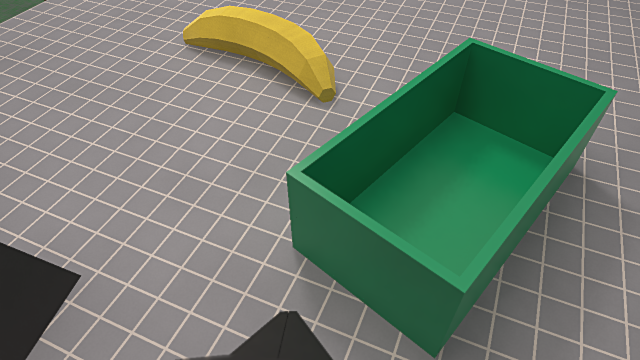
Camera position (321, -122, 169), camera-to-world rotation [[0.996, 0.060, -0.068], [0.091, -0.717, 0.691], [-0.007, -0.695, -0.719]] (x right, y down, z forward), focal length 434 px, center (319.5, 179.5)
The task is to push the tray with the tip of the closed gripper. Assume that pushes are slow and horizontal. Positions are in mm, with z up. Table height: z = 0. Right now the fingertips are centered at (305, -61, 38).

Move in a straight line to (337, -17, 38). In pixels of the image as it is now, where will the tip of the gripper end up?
(387, 222)

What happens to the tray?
It slides along with almost no turn.

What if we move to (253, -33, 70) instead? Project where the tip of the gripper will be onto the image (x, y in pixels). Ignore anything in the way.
(133, 181)

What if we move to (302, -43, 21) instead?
(291, 298)

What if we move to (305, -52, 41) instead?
(292, 295)
